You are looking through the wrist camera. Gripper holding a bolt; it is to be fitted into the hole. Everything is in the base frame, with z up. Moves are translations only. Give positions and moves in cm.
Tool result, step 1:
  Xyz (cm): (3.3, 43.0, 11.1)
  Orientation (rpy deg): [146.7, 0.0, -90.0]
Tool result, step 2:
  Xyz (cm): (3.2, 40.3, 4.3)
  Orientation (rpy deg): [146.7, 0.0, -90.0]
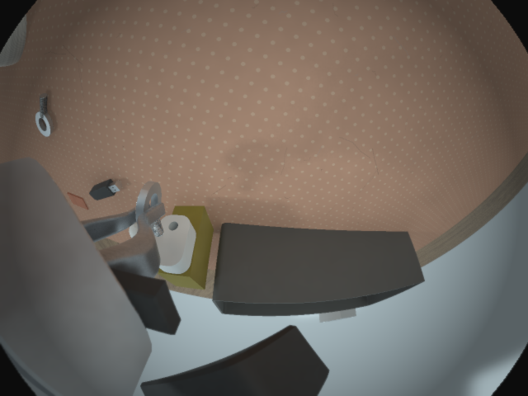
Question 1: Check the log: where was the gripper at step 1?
(3.3, 43.0, 11.1)

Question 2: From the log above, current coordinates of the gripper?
(3.2, 40.3, 4.3)
